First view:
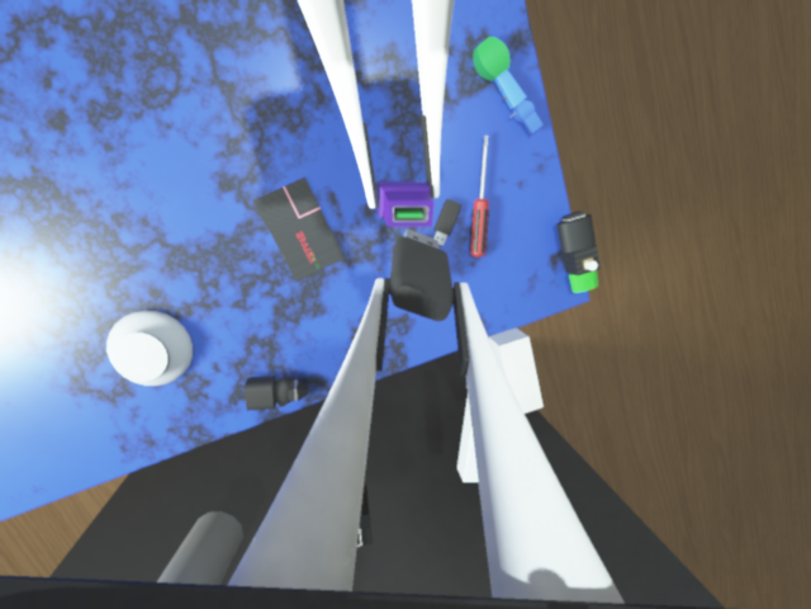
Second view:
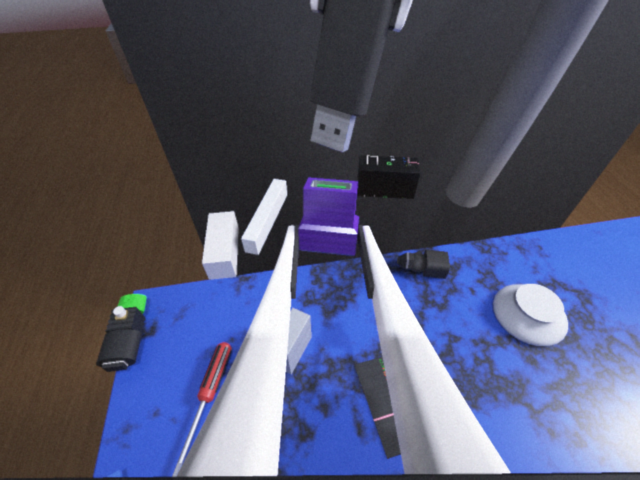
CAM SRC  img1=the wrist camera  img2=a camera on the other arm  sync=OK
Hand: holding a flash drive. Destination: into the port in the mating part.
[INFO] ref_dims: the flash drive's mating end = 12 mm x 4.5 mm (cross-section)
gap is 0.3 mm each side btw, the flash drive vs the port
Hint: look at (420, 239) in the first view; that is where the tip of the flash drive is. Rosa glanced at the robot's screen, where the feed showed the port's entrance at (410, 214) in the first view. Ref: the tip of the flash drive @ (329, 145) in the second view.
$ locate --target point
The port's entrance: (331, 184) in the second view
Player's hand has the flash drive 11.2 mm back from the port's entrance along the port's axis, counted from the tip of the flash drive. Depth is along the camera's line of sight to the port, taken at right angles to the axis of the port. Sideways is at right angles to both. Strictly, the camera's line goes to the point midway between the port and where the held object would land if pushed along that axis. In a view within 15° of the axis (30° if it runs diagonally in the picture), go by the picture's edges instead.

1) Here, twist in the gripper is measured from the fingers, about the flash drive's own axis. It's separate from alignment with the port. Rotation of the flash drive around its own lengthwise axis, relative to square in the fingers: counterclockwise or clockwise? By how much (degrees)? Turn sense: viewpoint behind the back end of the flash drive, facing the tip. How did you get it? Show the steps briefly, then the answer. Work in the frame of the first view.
Across its tip, its midline runs from (404, 233) to (435, 245)
Square in the fingers, that would run from (403, 238) to (437, 240)
So it's rolled about 19° clockwise
Answer: Clockwise, 19 degrees
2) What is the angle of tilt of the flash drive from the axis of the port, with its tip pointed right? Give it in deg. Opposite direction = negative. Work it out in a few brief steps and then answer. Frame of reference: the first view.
Tip at (420, 239)
30 mm back along its center line: (421, 278)
If it were straight, that would be at (438, 276)
The difference has a component of 16.0 px left
At about 3.4 px/mm, that's 16.0 / 3.4 = 4.7 mm
Its back end leans asin(4.7 / 30) = 9° that way, so its tip points right
Answer: 9
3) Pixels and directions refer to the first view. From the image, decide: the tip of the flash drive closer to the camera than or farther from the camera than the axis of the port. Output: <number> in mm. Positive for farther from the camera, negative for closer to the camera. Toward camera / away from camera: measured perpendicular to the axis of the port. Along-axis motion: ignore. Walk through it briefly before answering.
The first view: tip at (420, 239), port at (410, 214)
The second view: tip at (329, 145), port at (331, 184)
Let g be the gap along the axis, d the offset away from the first view's camera, and s the offset to the right in the first view
s ≈ -1.1 mm
In the first view it looks 9.5 mm out along the axis: 0.35 g + 0.94 d + 0.01 s = 9.5
In the second view it looks 12.7 mm out along the axis: 0.92 g + 0.36 d - 0.15 s = 12.7
Solving: g = 11.3 mm, d = 5.9 mm
Answer: 5.9
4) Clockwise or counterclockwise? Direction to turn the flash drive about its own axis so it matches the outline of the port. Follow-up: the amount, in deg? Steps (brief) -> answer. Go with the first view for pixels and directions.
Across its tip, its midline runs from (404, 233) to (435, 245)
Matched to the port, that would run from (403, 238) to (437, 240)
So it's rolled about 19° clockwise
Answer: Counterclockwise, 19 degrees
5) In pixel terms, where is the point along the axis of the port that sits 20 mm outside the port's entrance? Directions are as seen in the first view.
(420, 233)
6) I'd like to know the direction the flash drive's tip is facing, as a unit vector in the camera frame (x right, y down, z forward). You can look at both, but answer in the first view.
[0.02, -0.51, 0.86]
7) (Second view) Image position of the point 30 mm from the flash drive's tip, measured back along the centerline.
(351, 41)
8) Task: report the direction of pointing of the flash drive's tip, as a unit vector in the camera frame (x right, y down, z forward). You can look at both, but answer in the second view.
[-0.19, 0.82, 0.53]
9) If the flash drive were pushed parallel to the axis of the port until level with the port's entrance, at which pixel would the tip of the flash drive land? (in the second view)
(327, 177)
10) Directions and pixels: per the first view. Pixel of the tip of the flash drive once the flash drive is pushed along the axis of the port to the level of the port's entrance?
(414, 228)
